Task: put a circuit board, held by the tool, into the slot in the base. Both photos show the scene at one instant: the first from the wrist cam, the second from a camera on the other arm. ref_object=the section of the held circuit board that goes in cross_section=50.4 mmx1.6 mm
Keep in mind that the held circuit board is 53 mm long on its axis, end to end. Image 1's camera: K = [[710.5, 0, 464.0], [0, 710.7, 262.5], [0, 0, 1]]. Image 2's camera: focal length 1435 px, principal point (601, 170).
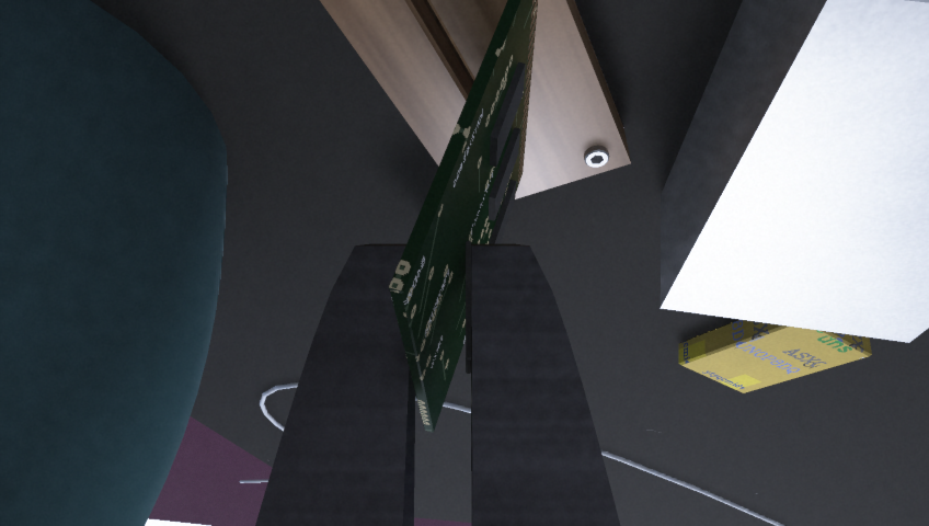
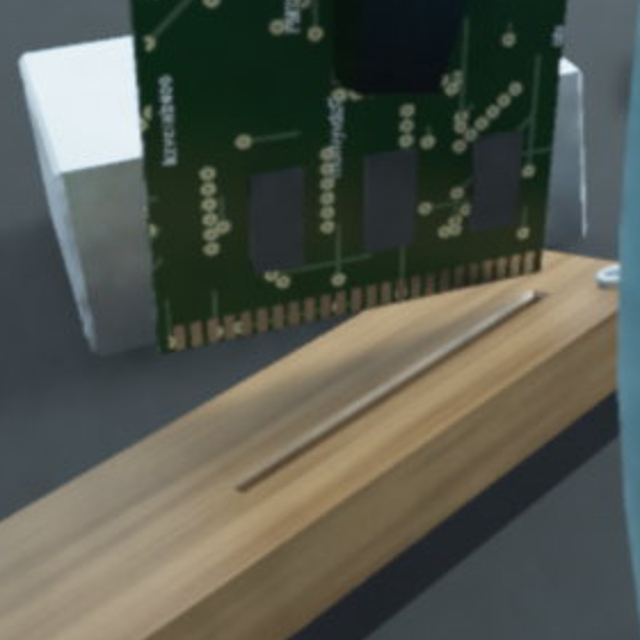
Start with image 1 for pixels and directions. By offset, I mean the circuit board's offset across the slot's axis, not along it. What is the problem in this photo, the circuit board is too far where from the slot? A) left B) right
B
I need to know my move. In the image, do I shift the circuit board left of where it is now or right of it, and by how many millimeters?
Left of it, 11.9 mm
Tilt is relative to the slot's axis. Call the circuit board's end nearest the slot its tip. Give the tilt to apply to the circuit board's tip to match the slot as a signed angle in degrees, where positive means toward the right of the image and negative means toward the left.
-19°
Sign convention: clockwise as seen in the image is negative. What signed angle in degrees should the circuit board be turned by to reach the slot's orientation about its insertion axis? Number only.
25
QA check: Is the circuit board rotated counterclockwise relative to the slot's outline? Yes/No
No
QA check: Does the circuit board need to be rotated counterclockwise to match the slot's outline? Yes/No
Yes
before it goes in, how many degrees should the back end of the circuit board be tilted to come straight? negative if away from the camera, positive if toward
+6°
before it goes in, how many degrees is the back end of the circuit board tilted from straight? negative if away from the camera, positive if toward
-6°
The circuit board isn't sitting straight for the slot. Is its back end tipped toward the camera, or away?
Away
